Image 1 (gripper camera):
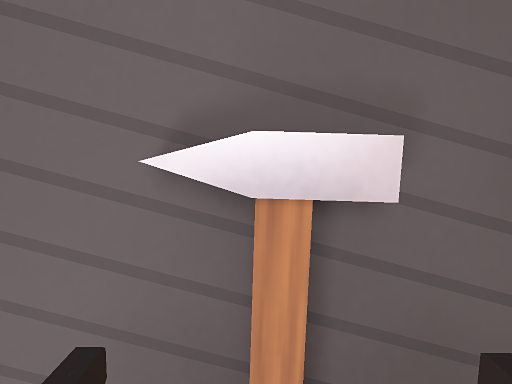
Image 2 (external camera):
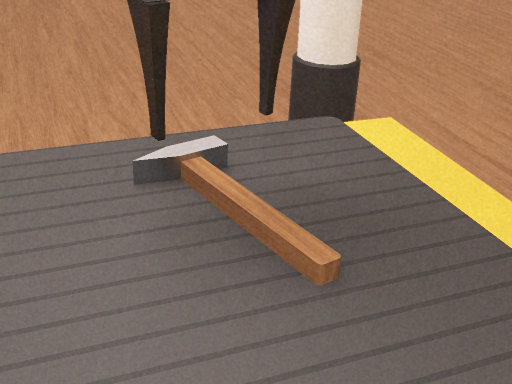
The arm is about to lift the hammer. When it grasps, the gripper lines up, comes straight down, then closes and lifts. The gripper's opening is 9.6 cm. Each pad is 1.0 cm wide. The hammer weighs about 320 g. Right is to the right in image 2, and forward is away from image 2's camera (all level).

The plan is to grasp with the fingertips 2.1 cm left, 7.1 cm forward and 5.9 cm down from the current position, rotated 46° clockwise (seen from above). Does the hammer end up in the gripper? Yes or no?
No
